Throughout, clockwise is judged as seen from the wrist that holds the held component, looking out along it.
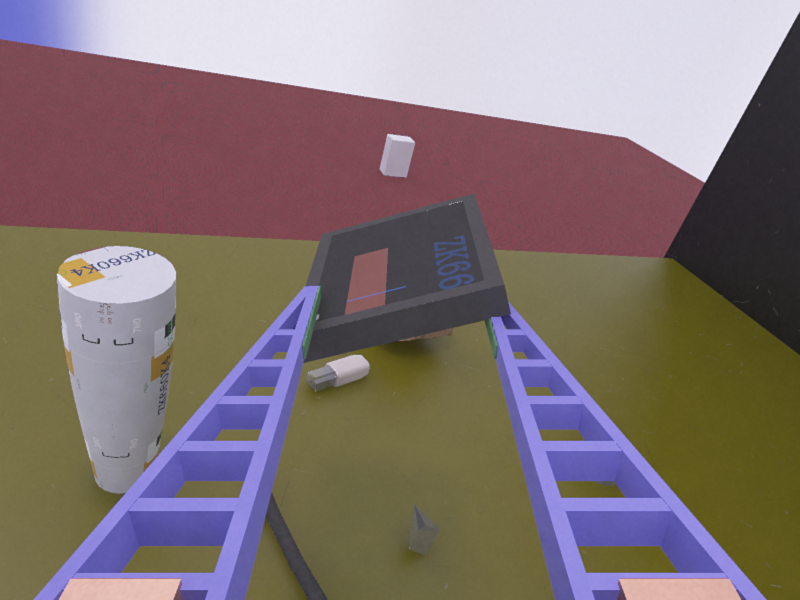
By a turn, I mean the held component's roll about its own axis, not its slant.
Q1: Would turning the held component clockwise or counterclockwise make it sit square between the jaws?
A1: clockwise
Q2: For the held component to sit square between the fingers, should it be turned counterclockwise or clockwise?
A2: clockwise
